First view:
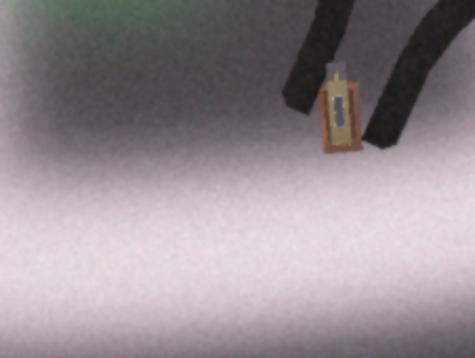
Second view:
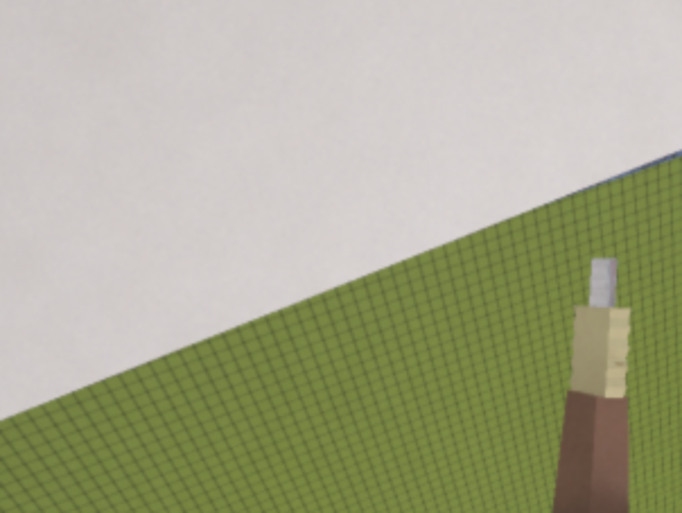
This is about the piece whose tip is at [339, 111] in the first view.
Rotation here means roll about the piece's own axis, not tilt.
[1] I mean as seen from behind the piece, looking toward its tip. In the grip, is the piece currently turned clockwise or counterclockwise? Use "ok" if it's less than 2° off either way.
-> clockwise
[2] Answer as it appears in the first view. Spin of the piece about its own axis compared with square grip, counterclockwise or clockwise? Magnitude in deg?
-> 29° counterclockwise
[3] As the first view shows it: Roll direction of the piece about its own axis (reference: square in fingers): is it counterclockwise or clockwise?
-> counterclockwise
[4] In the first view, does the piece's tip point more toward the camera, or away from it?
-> toward
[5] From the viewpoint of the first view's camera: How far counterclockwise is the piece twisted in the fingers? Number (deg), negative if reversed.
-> 29
